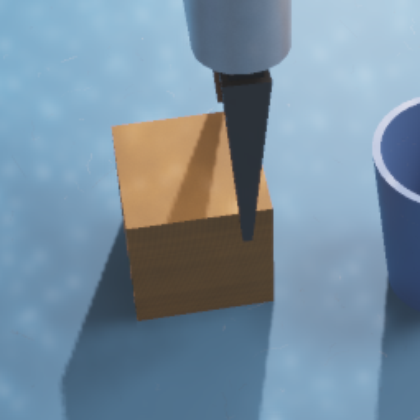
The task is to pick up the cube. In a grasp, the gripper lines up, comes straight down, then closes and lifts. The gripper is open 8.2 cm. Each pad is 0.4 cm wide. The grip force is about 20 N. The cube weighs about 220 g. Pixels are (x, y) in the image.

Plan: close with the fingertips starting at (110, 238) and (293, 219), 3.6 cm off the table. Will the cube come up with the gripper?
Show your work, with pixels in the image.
Way in: clear.
The fingers overlap it by 2.7 cm from their tips.
Width at the pads: 6.2 cm
Once gripped, the pads press on it head-on.
Weight: about 220 g
Center of mass: (193, 214), 1.3 cm horizontally from the middle of where it's gripped
The pads can hold that.
Answer: Yes.
